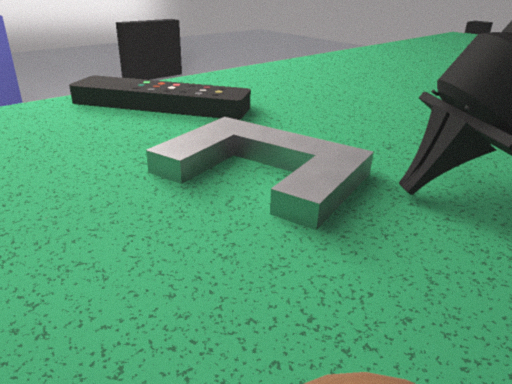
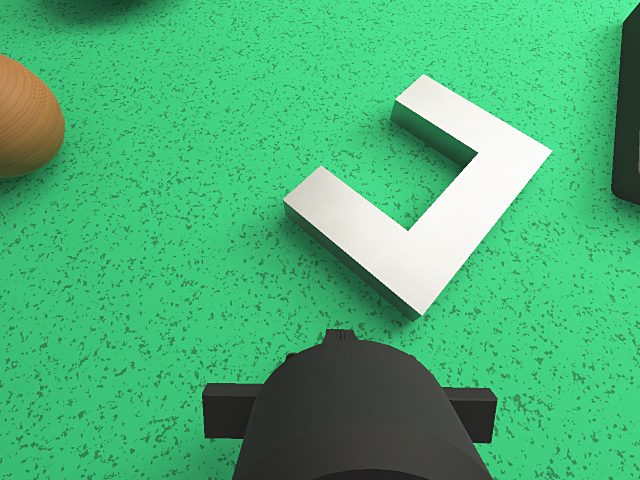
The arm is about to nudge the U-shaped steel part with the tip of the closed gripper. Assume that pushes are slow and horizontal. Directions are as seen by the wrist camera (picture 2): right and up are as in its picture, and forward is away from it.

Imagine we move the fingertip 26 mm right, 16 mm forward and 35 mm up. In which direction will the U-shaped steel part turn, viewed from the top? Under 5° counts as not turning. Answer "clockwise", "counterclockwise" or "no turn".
no turn

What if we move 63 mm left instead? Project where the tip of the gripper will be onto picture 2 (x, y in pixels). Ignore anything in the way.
(204, 333)
